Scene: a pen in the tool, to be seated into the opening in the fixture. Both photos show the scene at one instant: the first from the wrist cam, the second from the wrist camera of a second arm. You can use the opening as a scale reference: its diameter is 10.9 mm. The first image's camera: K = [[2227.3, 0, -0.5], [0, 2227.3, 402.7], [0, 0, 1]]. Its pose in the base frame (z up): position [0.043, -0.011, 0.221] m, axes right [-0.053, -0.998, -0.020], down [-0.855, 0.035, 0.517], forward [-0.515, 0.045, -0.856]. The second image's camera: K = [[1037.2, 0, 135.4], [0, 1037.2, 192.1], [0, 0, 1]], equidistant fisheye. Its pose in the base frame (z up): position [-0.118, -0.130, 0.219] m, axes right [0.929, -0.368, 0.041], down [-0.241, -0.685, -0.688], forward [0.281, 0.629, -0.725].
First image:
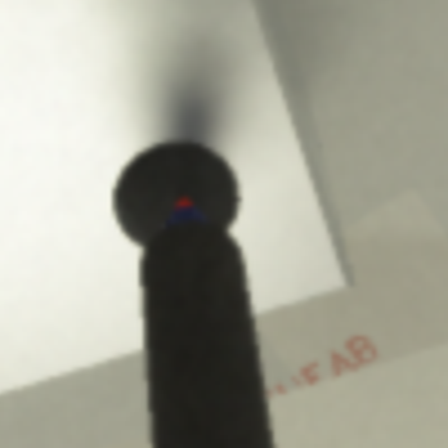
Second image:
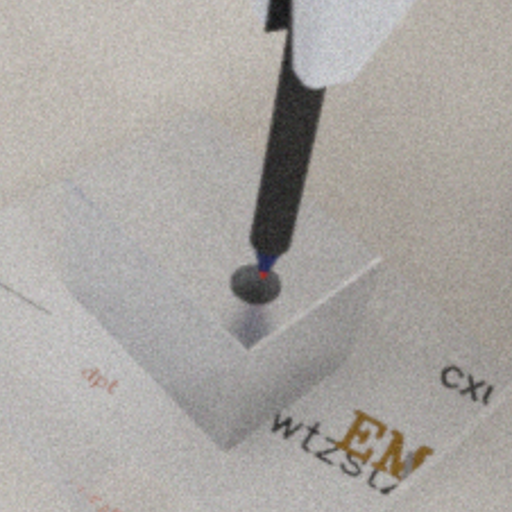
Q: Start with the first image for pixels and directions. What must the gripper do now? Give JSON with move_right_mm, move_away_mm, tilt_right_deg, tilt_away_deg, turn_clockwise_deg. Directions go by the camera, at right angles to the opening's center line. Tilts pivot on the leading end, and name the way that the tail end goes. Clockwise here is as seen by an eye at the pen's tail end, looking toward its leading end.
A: {"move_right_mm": -0.6, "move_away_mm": 0.9, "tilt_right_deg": 0, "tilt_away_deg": 0, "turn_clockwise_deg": 0}
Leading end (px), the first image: (184, 203)
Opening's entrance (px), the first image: (176, 199)
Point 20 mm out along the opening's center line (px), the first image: (188, 314)
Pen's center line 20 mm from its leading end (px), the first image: (197, 320)
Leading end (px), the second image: (262, 276)
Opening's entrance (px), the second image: (255, 284)
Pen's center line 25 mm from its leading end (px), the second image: (280, 193)
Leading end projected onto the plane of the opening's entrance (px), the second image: (260, 285)
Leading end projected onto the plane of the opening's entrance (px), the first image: (182, 189)
